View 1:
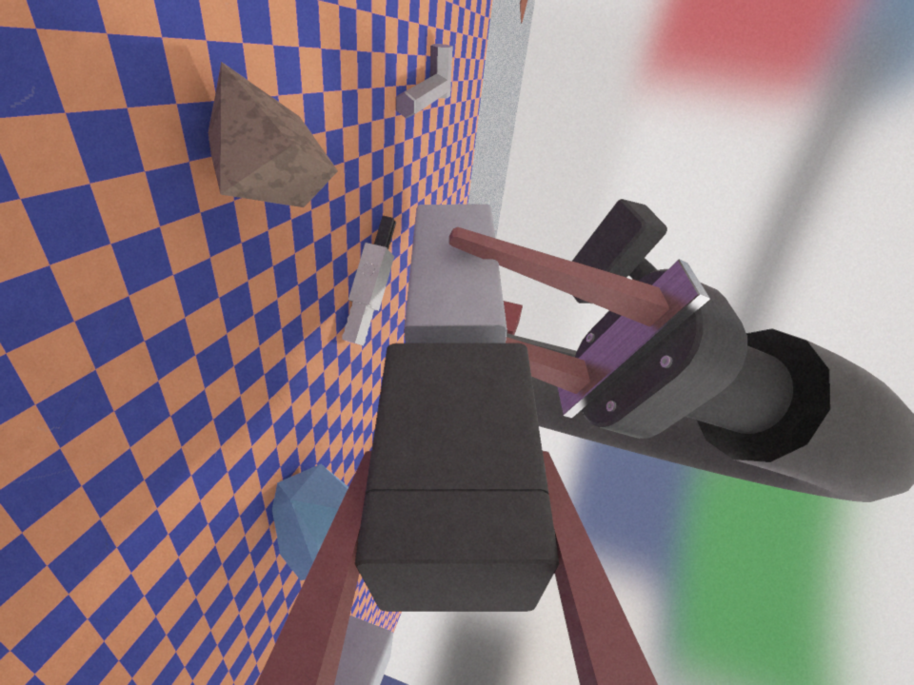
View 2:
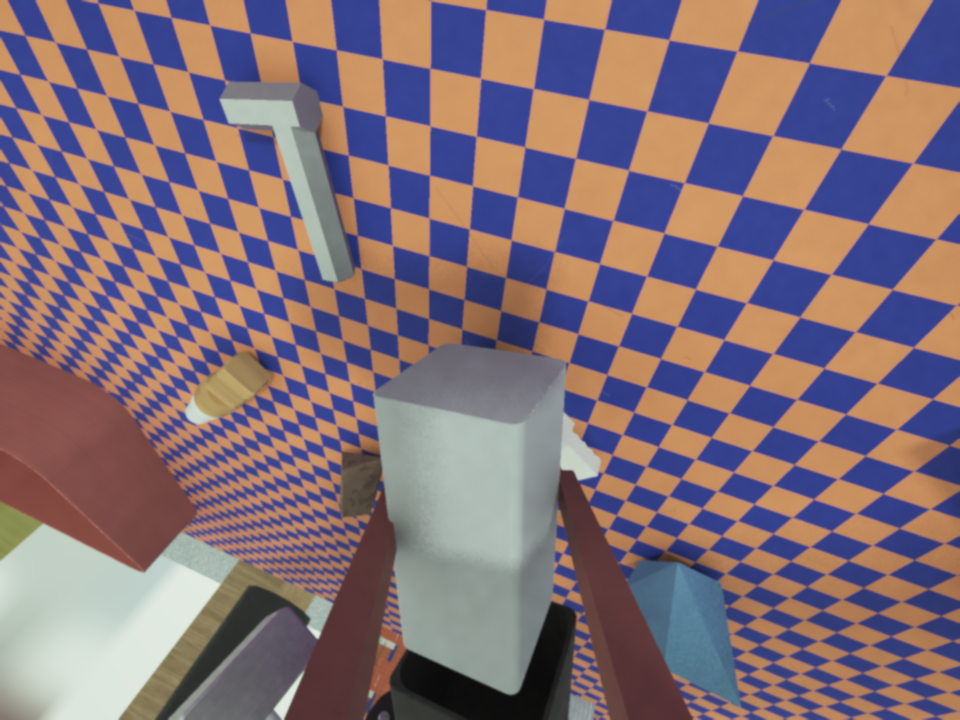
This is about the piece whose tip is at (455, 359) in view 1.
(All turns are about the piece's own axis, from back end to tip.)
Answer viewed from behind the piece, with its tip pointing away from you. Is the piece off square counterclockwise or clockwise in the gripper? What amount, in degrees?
Clockwise, 25°
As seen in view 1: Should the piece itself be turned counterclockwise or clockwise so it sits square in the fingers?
Clockwise
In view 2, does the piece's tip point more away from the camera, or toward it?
Away
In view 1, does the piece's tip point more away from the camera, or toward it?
Toward
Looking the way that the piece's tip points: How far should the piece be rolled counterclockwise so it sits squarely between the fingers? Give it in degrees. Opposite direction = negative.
+25
